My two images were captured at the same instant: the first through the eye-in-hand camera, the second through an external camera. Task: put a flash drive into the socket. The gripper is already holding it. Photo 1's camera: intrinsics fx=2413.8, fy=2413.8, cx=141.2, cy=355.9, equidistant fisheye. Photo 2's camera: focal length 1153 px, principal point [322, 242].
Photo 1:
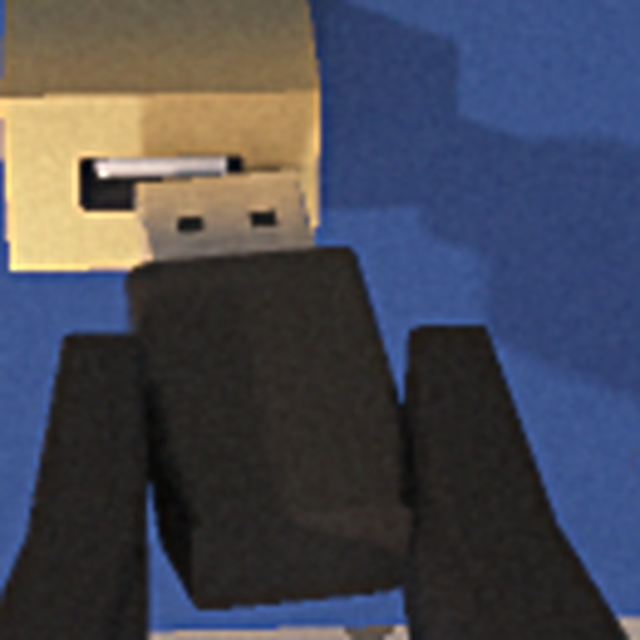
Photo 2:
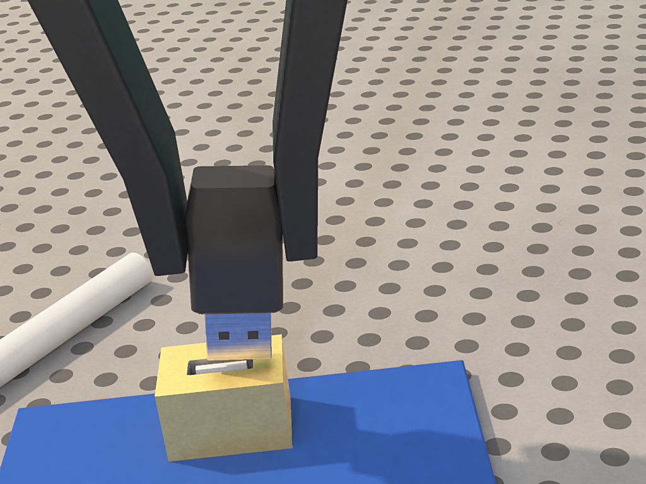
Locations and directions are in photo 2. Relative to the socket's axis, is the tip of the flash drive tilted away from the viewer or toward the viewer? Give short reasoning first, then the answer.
Tip at [239, 353]
30 mm back along its center line: [234, 213]
If it were straight, that would be at [216, 211]
The difference has a component of 3.7 px toward the viewer
At about 2.59 px/mm, that's 3.7 / 2.59 = 1.4 mm
Its back end leans asin(1.4 / 30) = 3° that way, so its tip points away from the viewer
=> Away
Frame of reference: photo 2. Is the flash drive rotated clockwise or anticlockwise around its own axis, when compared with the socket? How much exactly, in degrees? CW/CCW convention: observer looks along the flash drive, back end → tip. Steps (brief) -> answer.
Across its tip, its midline runs from [207, 354] to [271, 352]
Matched to the socket, that would run from [207, 354] to [271, 352]
So it's rolled about 0°
=> 0°
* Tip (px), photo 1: [215, 198]
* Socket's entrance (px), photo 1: [161, 183]
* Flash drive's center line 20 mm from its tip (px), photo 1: [257, 377]
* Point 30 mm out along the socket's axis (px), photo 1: [171, 451]
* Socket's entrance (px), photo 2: [220, 364]
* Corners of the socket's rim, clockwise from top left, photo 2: [188, 360], [253, 353], [252, 368], [186, 375]
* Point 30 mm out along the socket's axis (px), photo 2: [195, 224]
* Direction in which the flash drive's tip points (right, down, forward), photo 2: [-0.01, 0.86, 0.51]
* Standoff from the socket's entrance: 2.0 mm
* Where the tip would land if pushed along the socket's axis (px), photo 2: [241, 362]
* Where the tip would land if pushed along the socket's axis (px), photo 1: [214, 182]
